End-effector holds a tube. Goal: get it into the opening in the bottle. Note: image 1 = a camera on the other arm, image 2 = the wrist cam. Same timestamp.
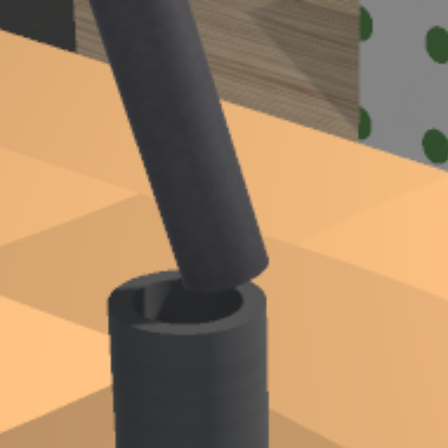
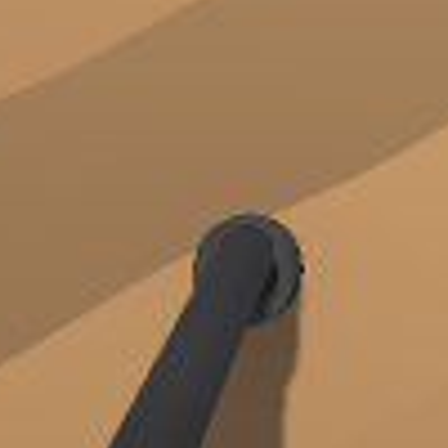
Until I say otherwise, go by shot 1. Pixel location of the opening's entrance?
(187, 300)

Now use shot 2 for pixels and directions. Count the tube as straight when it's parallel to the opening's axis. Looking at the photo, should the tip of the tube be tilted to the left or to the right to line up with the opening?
To the left.

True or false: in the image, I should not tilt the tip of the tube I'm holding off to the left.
False

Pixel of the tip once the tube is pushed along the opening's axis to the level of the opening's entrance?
(246, 251)

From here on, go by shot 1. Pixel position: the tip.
(226, 272)

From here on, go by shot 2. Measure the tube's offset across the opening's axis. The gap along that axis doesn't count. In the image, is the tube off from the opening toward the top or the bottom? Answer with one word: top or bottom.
top

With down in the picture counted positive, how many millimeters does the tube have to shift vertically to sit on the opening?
5 mm

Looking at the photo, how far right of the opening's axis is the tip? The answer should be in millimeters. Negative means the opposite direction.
0

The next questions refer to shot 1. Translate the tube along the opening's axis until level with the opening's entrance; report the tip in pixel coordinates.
(227, 297)

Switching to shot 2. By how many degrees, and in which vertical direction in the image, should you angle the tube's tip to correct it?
14° down

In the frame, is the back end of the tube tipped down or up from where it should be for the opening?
down

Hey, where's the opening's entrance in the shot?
(243, 277)

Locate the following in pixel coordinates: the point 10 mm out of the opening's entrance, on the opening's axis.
(241, 279)

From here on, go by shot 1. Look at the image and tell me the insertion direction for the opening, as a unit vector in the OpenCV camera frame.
[-0.03, 0.85, 0.53]

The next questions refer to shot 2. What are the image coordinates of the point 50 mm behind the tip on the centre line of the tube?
(205, 339)

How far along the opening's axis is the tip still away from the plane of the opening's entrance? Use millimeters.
3 mm

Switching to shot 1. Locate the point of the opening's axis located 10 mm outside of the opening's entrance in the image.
(184, 224)

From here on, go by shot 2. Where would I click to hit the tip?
(246, 251)

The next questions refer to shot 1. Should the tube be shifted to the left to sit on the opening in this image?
Yes

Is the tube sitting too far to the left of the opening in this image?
No

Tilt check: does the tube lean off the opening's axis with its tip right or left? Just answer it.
right

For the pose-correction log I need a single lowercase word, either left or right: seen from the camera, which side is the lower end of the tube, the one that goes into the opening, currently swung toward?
right
